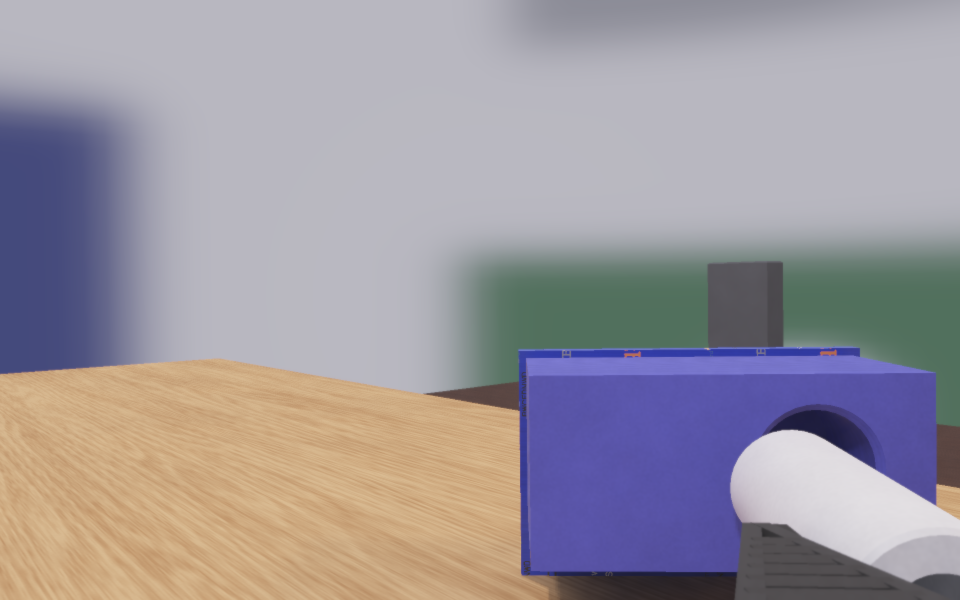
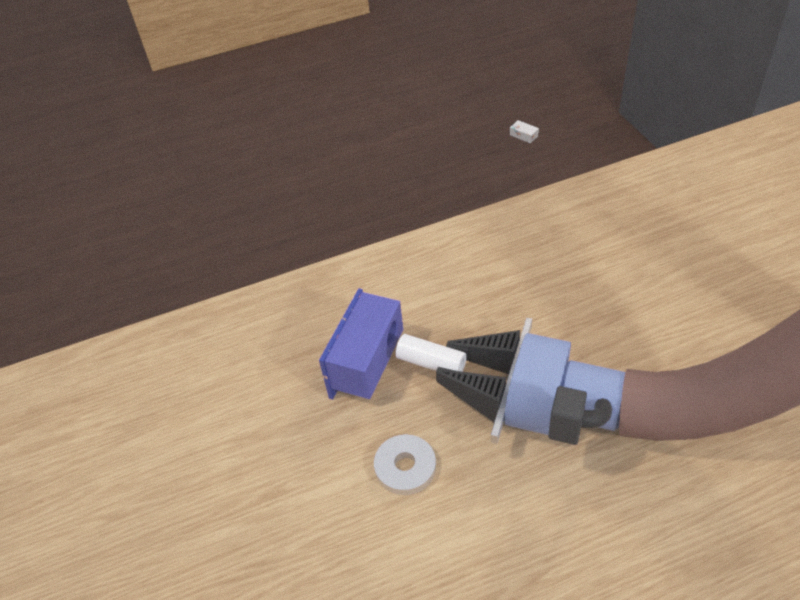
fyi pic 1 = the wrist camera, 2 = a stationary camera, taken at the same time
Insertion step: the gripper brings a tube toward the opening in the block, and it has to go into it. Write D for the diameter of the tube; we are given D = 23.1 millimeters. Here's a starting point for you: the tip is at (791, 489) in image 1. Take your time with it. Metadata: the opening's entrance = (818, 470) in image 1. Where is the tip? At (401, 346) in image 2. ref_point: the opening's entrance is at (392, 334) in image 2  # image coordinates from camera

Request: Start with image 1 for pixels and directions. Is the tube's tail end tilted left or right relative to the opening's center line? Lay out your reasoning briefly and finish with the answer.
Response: Tip at (791, 489)
30 mm back along its center line: (849, 542)
If it were straight, that would be at (863, 542)
The difference has a component of 13.9 px left
At about 6.63 px/mm, that's 13.9 / 6.63 = 2.1 mm
Its tail end leans asin(2.1 / 30) = 4° that way, so its tip points right
Final answer: left
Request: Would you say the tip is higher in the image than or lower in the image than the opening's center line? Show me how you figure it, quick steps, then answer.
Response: Tip at (791, 489), opening at (818, 470)
Gap along the axis ≈ 12.6 mm
Pushed straight in, it lands at (769, 472)
Its miss has a component of 3.4 px toward the bottom of the picture
Scale that way ≈ 4.73 px/mm
Offset = 3.4 / 4.73 = 0.7 mm
Final answer: lower
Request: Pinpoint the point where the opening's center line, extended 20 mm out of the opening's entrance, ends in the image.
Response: (863, 497)
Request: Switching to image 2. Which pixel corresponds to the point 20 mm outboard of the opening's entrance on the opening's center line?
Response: (412, 339)
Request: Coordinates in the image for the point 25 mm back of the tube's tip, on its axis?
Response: (426, 354)
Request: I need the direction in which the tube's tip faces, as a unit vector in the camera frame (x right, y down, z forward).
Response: [-0.90, -0.27, 0.33]
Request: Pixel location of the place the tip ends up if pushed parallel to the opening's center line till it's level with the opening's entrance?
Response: (388, 342)
